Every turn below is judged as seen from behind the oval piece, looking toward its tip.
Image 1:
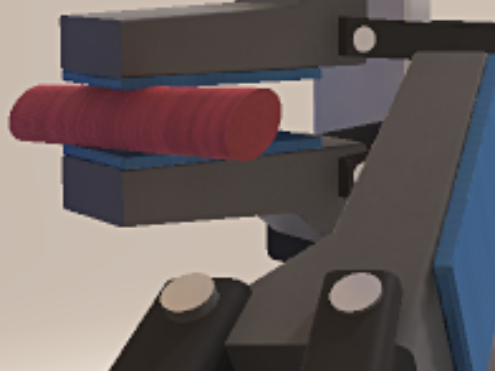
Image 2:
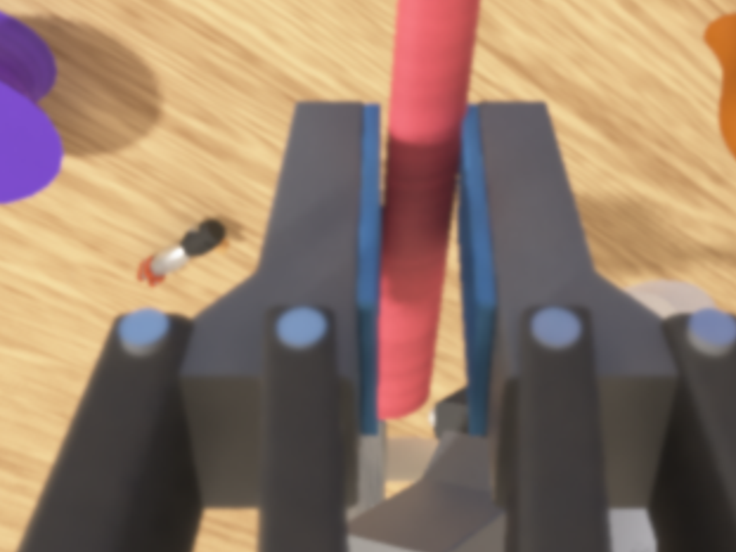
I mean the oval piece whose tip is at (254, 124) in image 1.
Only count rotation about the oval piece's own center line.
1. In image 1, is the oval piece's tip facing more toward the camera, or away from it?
toward
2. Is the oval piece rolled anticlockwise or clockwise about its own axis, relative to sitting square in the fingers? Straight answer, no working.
anticlockwise
